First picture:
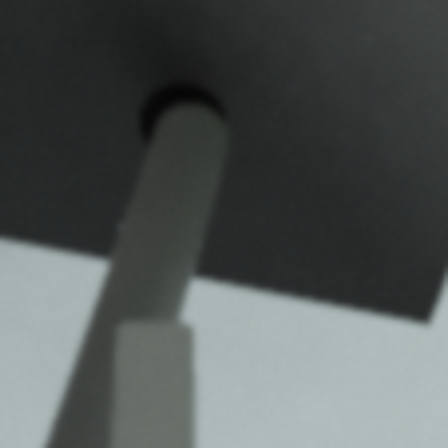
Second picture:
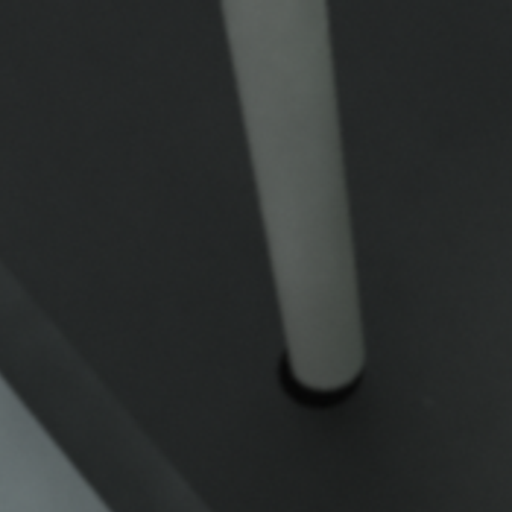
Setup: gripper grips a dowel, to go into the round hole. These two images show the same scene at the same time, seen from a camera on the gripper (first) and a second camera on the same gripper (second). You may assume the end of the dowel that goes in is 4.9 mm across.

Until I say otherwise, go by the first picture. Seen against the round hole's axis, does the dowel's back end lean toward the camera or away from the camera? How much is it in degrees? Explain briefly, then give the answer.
Leading end at [193, 136]
30 mm back along its center line: [110, 398]
If it were straight, that would be at [198, 425]
The difference has a component of 23.2 px toward the camera
At about 15.01 px/mm, that's 23.2 / 15.01 = 1.5 mm
Its back end leans asin(1.5 / 30) = 3° that way, so its leading end points away from the camera
Answer: toward, 3°
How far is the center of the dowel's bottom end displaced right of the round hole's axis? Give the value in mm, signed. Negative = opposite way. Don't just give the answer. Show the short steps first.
Leading end at [193, 136], round hole at [182, 121]
Gap along the axis ≈ 2.0 mm
Pushed straight in, it lands at [192, 121]
Its miss has a component of 10.6 px right
Scale that way ≈ 14.58 px/mm
Offset = 10.6 / 14.58 = 0.7 mm
Answer: 0.7
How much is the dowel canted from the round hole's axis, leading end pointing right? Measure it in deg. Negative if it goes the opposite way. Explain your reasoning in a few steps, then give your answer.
Leading end at [193, 136]
30 mm back along its center line: [110, 398]
If it were straight, that would be at [198, 425]
The difference has a component of 87.8 px left
At about 18.99 px/mm, that's 87.8 / 18.99 = 4.6 mm
Its back end leans asin(4.6 / 30) = 9° that way, so its leading end points right
Answer: 9
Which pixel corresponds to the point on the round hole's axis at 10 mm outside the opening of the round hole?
[182, 200]
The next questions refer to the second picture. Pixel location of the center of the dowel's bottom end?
[328, 361]
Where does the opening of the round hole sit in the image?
[320, 370]
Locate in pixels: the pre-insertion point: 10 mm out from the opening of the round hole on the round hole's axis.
[318, 289]
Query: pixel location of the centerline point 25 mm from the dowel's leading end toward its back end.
[281, 54]
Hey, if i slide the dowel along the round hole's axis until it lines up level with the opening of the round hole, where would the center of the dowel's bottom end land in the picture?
[328, 376]
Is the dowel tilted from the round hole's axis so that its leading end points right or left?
right
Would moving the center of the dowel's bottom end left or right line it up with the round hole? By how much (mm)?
left, 0.6 mm
